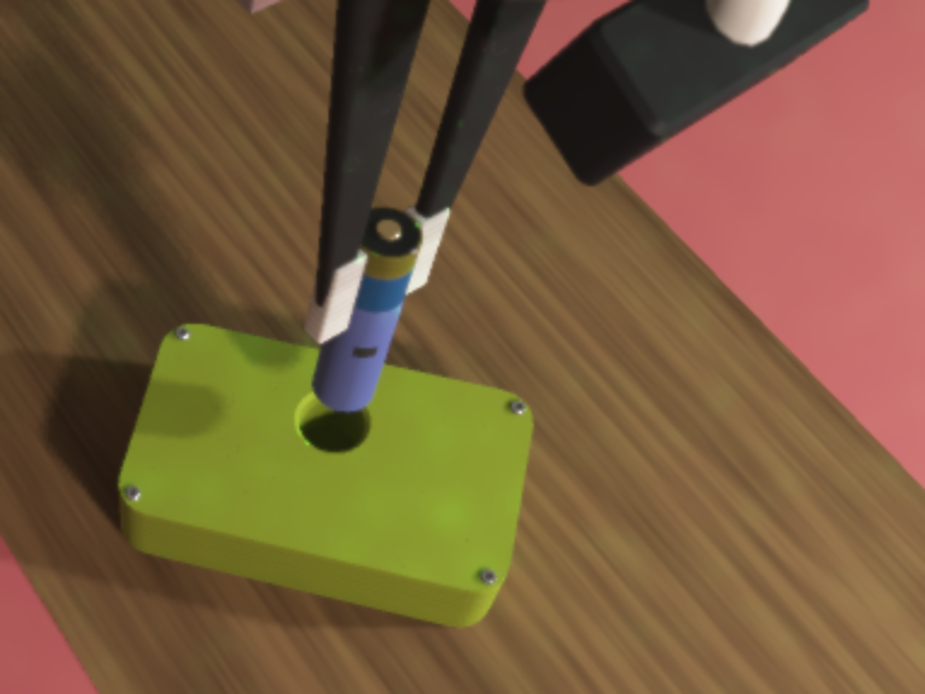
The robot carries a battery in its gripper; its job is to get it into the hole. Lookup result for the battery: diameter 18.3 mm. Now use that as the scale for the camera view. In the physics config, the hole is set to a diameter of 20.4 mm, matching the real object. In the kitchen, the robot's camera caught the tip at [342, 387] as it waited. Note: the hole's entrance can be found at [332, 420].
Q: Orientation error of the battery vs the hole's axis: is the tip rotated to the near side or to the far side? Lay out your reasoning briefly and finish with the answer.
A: Tip at [342, 387]
50 mm back along its center line: [376, 271]
If it were straight, that would be at [365, 284]
The difference has a component of 15.4 px to the far side
At about 3.09 px/mm, that's 15.4 / 3.09 = 5.0 mm
Its top leans asin(5.0 / 50) = 6° that way, so its tip points to the near side
=> Near side
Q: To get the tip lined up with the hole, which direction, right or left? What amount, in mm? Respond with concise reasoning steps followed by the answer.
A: Tip at [342, 387], hole at [332, 420]
Gap along the axis ≈ 19.9 mm
Pushed straight in, it lands at [335, 422]
Its miss has a component of 2.7 px right
Scale that way ≈ 3.3 px/mm
Offset = 2.7 / 3.3 = 0.8 mm
=> Left, 0.8 mm
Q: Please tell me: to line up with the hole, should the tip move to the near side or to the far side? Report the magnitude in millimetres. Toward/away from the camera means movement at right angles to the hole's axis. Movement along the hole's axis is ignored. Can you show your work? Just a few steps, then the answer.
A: Tip at [342, 387], hole at [332, 420]
Gap along the axis ≈ 19.9 mm
Pushed straight in, it lands at [335, 422]
Its miss has a component of 1.0 px to the near side
Scale that way ≈ 2.81 px/mm
Offset = 1.0 / 2.81 = 0.4 mm
=> Far side, 0.4 mm
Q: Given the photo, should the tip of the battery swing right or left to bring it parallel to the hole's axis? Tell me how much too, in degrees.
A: Right, 2°
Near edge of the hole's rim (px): [326, 448]
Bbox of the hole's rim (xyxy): [299, 392, 366, 449]
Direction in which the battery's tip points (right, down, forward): [-0.06, 0.53, 0.85]
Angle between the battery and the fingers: 0°
